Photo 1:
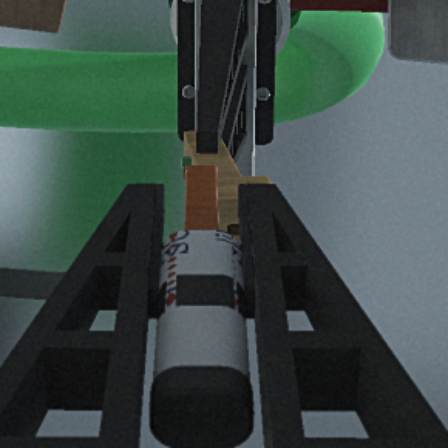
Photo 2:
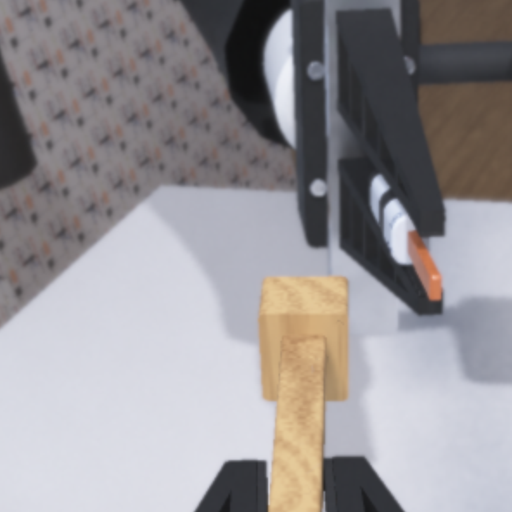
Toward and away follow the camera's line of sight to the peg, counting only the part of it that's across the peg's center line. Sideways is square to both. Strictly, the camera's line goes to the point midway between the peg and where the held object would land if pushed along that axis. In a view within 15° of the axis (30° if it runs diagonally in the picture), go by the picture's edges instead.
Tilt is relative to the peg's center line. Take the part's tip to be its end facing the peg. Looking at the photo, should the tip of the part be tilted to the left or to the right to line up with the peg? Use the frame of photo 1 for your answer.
To the left.
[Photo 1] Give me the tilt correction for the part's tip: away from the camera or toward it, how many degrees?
Away from the camera, 7°
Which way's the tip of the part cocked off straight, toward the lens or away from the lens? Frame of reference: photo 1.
Toward
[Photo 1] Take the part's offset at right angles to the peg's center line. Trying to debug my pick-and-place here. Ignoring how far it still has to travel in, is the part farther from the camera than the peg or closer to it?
Farther
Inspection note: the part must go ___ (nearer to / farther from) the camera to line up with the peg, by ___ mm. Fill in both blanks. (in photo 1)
Nearer to, 28 mm
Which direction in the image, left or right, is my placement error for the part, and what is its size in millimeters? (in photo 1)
Right, 7 mm
